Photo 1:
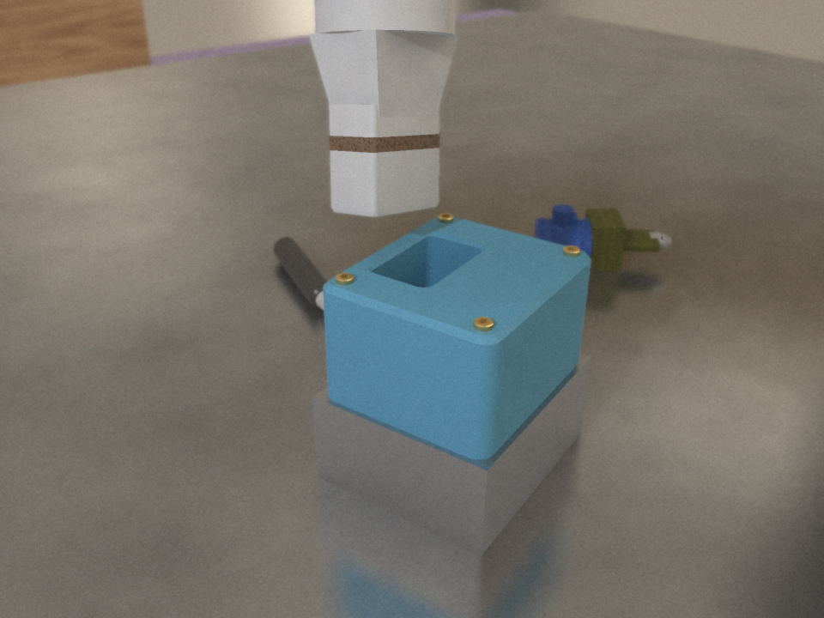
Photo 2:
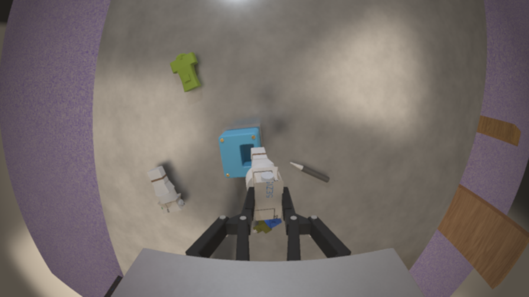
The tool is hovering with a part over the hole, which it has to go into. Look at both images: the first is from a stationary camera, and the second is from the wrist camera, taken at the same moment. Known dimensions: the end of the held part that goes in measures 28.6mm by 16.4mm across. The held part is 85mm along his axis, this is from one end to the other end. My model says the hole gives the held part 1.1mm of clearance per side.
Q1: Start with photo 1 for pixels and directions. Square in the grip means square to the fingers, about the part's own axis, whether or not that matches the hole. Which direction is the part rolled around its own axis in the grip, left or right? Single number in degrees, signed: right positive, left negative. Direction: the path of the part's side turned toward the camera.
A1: -1
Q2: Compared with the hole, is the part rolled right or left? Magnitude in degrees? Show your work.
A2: Across its tip, its midline runs from [365, 207] to [408, 211]
Matched to the hole, that would run from [363, 207] to [409, 211]
So it's rolled about 5° left
Answer: 5° left
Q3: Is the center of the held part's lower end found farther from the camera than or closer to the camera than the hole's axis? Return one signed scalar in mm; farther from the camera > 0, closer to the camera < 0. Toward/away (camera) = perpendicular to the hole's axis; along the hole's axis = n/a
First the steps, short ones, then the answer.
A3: Photo 1: tip at [386, 209], hole at [428, 257]
Photo 2: tip at [257, 157], hole at [247, 155]
Let g be the gap along the axis, d the offset away from photo 1's camera, and s the offset to the right in photo 1
s ≈ -11.8 mm
In photo 1 it looks 13.2 mm out along the axis: 0.9 g + 0.43 d + 0.01 s = 13.2
In photo 2 it looks 12.3 mm across the axis (right is positive): 0.84 d - 0.54 s = 12.3
Solving: g = 11.4 mm, d = 7.1 mm
Answer: 7.1
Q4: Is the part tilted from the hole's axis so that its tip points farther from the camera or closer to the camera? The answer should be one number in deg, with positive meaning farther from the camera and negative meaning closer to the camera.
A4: -14
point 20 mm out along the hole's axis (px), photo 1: [429, 189]
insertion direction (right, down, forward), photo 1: [-0.01, 0.88, 0.48]
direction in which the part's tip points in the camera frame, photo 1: [0.00, 0.97, 0.25]
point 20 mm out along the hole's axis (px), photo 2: [246, 160]
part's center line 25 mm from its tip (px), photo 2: [260, 167]
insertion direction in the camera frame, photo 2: [0.01, -0.28, 0.96]
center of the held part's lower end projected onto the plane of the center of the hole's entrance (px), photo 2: [258, 154]
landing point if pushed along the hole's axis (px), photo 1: [386, 246]
